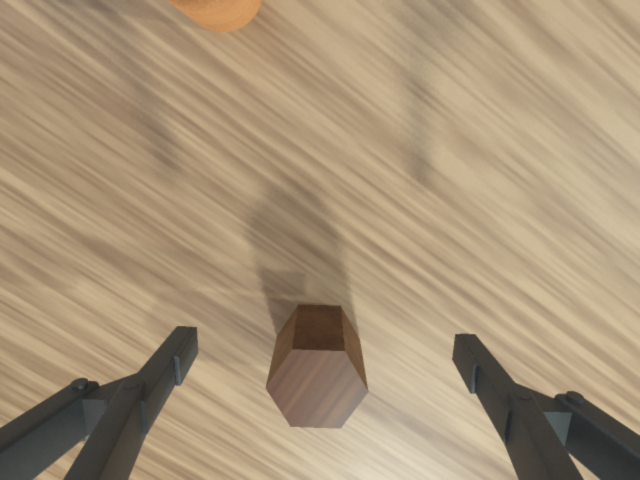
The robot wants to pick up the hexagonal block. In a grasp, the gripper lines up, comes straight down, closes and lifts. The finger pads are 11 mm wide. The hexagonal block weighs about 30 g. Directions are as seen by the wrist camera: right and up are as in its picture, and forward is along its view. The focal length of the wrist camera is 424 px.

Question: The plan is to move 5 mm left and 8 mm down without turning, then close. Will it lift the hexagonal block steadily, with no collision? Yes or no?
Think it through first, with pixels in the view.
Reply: Open fingertips: (186, 359) and (441, 366)
Their height above the table: 47 mm
Way in: clear.
Between the pads: nothing. They close 4 mm short of it.
Answer: No
